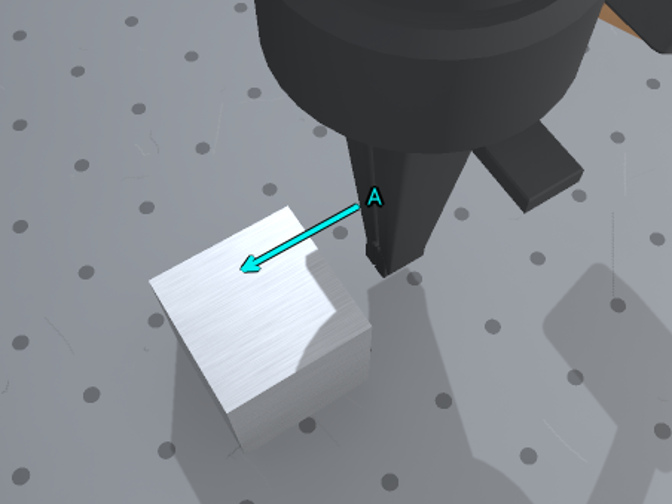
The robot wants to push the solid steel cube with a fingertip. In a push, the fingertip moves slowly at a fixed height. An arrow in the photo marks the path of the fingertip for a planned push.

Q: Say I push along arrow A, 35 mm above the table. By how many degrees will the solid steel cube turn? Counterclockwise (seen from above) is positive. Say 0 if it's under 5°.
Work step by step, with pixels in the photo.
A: The push goes from (356, 206) to (244, 268).
In the photo, it goes mostly left.
The center of mass is at (266, 333). Projected to the push's height, it's at (263, 323).
The push's line passes above the center of mass.
Pushing left, above the center of mass, turns it counterclockwise.
Answer: 32
